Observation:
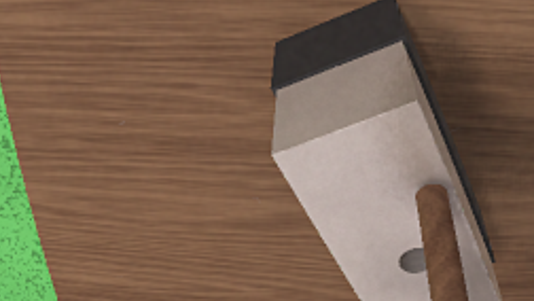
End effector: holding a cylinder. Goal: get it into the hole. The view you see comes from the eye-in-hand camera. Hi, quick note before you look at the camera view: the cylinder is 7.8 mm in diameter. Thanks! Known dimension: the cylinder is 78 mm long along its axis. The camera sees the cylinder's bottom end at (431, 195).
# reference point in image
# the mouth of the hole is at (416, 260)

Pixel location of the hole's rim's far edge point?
(419, 272)

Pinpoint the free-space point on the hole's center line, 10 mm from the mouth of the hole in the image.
(421, 288)

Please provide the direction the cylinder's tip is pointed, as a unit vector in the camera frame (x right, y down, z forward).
[0.01, -0.62, 0.78]

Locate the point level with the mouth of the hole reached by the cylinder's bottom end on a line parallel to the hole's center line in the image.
(429, 188)

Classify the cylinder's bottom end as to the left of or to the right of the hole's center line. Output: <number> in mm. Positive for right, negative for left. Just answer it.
6.7

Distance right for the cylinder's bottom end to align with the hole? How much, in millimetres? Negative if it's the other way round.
-6.7

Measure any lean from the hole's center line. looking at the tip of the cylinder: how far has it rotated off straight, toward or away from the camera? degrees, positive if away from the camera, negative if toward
-6°

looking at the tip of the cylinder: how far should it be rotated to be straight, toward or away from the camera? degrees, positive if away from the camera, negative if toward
+6°

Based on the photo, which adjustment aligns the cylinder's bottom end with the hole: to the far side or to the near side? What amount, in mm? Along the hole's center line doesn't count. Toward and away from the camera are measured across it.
far side, 24.0 mm

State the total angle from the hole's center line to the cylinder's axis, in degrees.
6 deg
